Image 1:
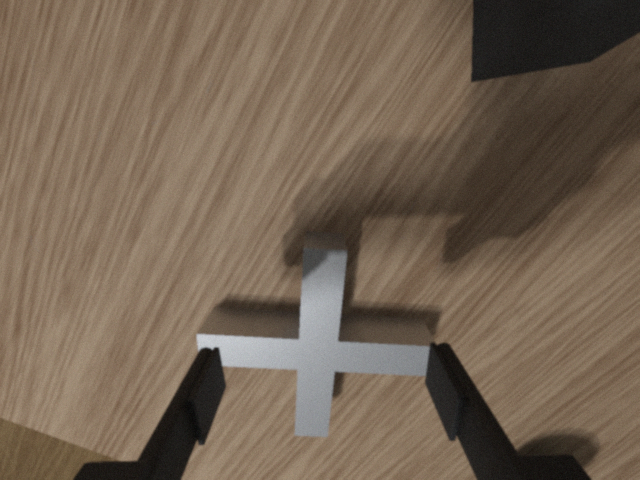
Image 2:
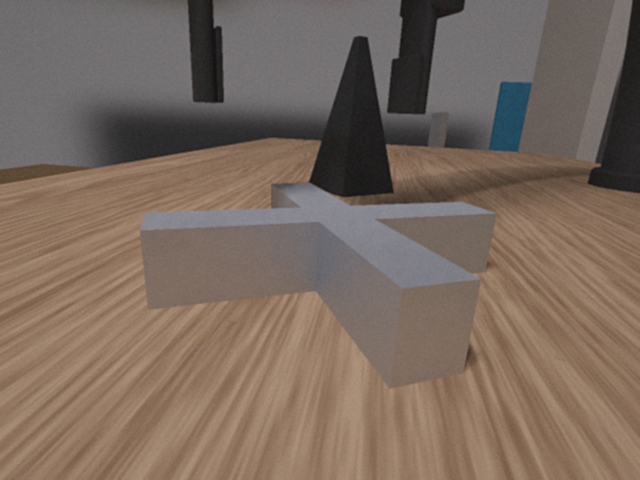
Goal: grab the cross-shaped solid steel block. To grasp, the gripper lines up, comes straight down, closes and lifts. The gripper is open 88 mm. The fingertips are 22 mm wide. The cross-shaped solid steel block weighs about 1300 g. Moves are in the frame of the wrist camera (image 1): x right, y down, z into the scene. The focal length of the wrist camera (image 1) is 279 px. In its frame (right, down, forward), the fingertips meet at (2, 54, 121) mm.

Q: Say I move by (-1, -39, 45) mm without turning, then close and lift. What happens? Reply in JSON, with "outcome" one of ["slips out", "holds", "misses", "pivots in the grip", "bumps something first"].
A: {"outcome": "pivots in the grip"}
